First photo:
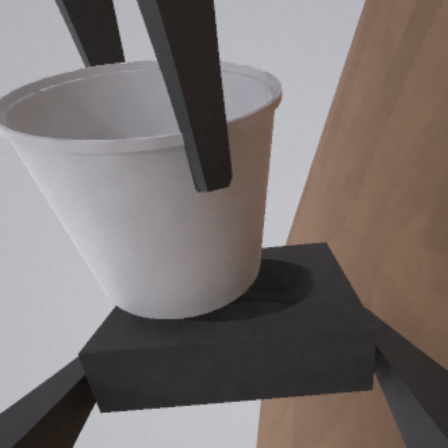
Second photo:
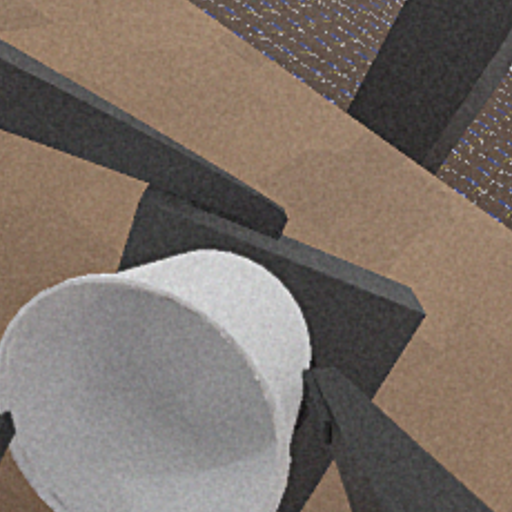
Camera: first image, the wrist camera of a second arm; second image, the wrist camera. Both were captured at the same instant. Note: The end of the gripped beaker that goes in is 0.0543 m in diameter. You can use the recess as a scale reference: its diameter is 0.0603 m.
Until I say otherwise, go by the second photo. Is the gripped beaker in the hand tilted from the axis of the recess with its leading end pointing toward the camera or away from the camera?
Away

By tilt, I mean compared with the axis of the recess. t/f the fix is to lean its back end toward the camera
false

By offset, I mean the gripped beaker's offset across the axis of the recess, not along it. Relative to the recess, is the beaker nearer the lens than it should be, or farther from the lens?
Nearer

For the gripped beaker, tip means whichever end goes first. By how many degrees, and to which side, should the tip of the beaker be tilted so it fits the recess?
18° to the left

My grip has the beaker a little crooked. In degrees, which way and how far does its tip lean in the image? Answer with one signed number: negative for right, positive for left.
-18°

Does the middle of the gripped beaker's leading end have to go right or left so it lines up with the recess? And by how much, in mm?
Right, 3 mm

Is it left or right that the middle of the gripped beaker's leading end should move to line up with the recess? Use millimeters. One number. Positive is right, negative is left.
3
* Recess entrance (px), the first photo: (237, 284)
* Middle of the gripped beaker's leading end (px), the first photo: (182, 264)
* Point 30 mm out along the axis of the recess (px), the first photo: (226, 204)
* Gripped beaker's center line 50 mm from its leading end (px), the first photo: (146, 104)
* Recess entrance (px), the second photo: (221, 384)
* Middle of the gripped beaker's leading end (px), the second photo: (215, 347)
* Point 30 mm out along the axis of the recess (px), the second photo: (216, 437)
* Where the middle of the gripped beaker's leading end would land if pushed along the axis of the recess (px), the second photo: (217, 328)
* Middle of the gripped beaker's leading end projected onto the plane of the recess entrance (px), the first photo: (189, 297)

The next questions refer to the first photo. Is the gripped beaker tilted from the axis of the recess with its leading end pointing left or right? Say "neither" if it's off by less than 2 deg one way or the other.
neither

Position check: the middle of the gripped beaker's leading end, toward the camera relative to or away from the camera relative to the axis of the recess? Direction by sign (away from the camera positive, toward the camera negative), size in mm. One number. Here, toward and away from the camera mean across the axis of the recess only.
-5

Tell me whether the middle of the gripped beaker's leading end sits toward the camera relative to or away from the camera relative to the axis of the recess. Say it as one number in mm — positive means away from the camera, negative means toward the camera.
-5

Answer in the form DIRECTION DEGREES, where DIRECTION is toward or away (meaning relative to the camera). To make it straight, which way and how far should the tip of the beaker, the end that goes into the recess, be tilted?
toward 18

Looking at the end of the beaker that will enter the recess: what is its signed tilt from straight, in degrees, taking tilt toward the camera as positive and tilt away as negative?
-18°
